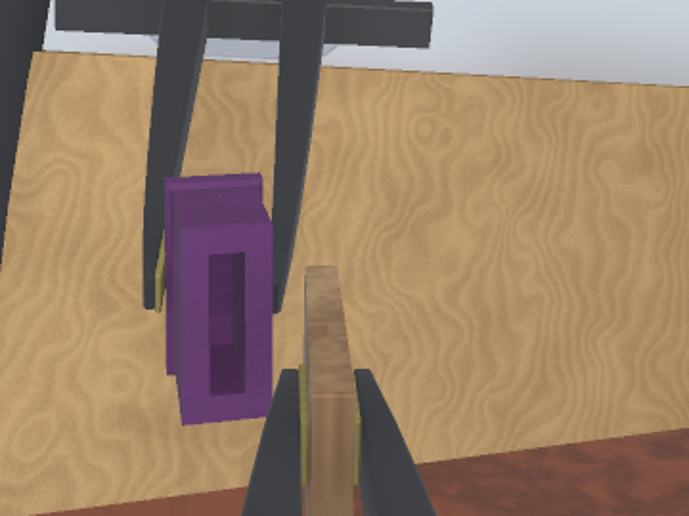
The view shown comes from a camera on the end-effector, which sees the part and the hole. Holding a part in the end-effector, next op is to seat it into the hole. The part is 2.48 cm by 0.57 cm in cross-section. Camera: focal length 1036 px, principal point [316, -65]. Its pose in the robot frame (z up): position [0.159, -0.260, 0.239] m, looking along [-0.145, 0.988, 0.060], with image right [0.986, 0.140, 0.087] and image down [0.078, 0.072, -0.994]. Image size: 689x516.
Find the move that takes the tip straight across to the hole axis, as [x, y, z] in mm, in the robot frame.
[-15.0, -5.4, -0.1]

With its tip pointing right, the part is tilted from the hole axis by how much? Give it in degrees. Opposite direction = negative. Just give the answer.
+8

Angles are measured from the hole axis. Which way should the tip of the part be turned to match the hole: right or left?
Left

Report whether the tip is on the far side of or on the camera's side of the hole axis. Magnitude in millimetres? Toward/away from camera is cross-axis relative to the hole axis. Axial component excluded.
Far side, 6.6 mm

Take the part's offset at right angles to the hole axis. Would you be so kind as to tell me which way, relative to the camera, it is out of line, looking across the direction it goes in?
Away from the camera

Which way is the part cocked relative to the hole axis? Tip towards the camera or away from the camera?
Away

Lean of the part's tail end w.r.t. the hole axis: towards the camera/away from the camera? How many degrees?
Towards, 5°

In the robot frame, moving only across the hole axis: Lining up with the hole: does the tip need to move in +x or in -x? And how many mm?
-x, 15.0 mm

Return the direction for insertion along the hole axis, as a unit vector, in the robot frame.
[-0.34, 0.94, 0.10]

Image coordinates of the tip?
[320, 335]

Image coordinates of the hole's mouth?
[227, 324]

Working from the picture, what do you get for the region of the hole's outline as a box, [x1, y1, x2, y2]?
[208, 252, 245, 396]

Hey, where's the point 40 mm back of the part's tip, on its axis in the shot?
[329, 454]

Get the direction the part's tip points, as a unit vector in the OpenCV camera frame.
[-0.03, -0.02, 1.00]

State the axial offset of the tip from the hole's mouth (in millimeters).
4.0 mm

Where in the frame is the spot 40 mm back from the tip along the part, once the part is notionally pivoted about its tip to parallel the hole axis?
[377, 463]

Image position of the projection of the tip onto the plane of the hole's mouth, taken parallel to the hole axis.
[315, 325]
